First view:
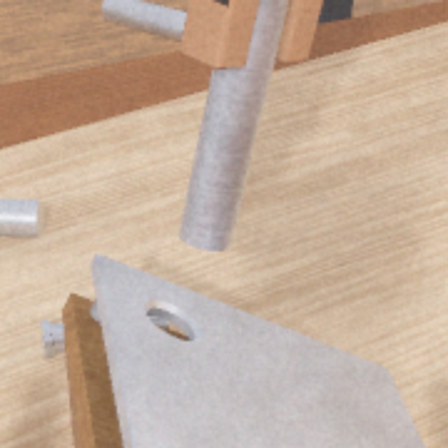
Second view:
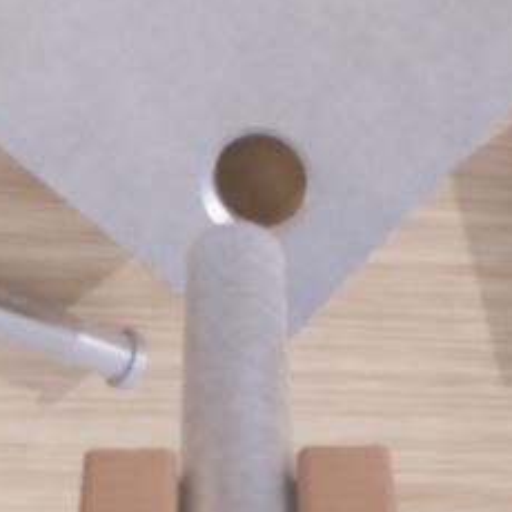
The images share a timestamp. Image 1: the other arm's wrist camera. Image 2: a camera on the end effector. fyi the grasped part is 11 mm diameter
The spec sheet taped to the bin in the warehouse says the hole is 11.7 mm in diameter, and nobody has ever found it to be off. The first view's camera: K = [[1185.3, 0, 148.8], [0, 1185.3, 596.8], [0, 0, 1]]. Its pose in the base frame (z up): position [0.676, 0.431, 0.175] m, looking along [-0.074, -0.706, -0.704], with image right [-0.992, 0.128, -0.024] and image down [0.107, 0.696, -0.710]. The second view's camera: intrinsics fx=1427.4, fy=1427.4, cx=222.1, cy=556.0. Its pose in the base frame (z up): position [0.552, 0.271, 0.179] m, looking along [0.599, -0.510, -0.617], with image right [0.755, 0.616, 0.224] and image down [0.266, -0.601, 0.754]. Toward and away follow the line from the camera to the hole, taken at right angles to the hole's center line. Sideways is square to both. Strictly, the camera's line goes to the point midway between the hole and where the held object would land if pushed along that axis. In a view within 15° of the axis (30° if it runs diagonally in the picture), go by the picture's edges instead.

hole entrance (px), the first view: (173, 320)
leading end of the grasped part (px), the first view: (204, 239)
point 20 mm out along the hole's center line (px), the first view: (219, 240)
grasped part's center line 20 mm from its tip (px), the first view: (226, 141)
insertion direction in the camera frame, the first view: [-0.45, 0.68, 0.58]
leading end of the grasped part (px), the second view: (234, 263)
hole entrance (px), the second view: (257, 185)
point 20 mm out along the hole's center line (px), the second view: (232, 244)
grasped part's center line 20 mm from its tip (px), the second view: (235, 377)
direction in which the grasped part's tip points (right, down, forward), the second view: [0.00, -0.72, 0.69]
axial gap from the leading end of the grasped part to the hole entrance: 18.0 mm
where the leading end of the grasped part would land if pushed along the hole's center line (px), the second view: (256, 209)
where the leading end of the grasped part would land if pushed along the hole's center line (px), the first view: (164, 311)

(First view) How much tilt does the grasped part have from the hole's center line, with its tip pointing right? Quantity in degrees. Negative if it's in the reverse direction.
16

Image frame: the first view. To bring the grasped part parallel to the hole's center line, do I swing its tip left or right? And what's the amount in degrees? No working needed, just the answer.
left, 16°

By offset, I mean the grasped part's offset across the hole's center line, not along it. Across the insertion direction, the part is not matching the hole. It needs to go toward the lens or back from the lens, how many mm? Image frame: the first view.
Toward the lens, 1.5 mm.
